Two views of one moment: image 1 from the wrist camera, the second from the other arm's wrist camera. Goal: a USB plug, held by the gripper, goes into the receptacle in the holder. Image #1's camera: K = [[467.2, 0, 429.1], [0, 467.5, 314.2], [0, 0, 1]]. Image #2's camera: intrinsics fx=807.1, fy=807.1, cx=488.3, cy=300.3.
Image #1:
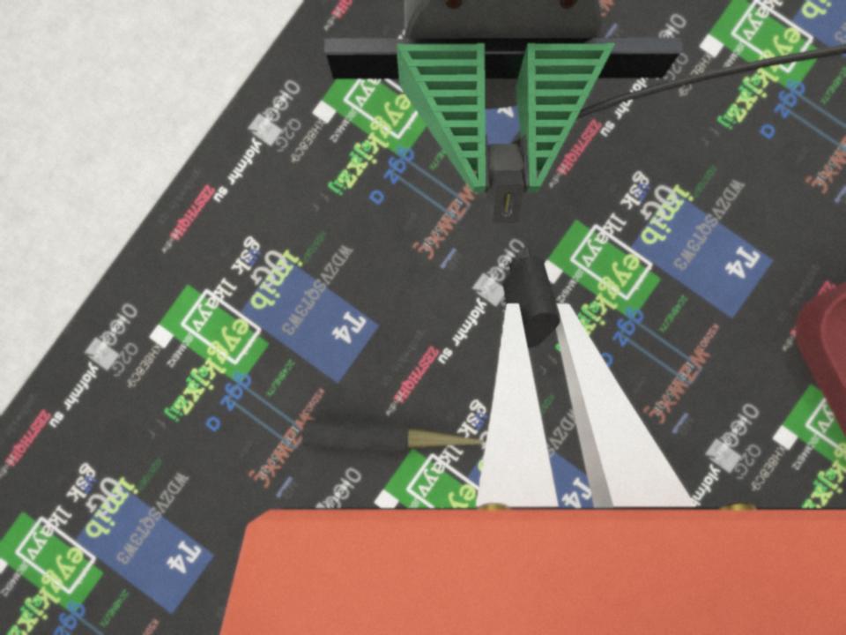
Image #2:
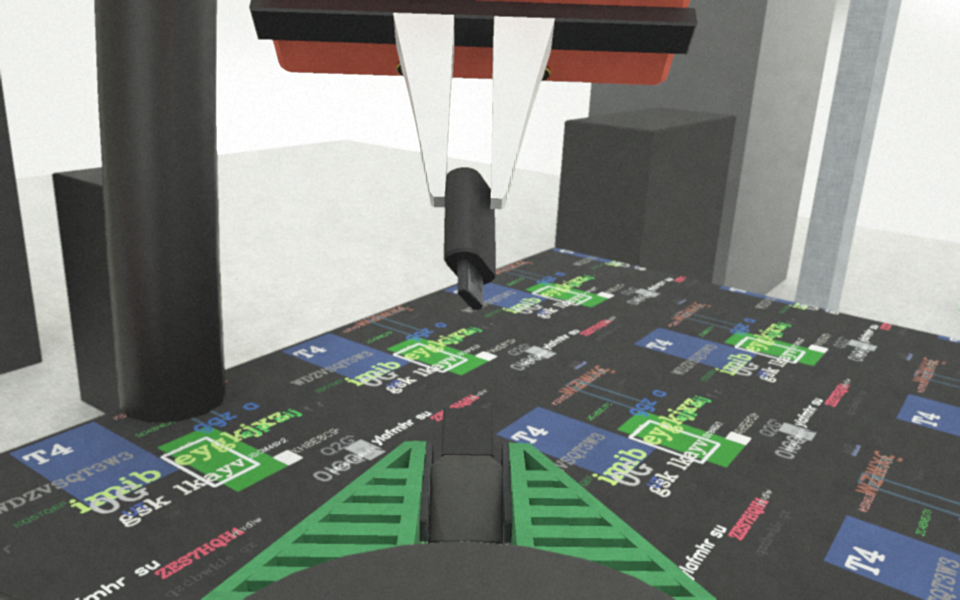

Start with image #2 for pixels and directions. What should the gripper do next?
Twist the USB plug 25° anticlockwise, as seen from its tail end. Then guide it straight in.

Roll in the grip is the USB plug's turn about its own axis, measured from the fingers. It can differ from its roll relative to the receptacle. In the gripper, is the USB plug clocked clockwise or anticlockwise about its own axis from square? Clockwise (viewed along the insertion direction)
clockwise
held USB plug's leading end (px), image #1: (518,257)
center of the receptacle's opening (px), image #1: (507,204)
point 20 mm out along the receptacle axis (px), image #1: (516,245)
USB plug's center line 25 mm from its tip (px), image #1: (535,324)
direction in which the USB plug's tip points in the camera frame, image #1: [-0.03, -0.74, 0.68]
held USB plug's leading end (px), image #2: (470,300)
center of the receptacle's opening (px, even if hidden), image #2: (468,423)
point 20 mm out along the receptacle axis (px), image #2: (470,322)
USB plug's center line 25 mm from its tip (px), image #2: (470,194)
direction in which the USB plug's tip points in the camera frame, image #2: [0.01, 0.87, -0.50]
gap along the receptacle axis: 24.9 mm
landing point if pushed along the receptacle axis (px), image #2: (467,424)
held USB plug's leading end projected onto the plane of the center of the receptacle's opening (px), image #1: (507,205)

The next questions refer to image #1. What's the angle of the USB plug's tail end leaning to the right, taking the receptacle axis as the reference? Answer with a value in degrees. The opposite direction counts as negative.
1
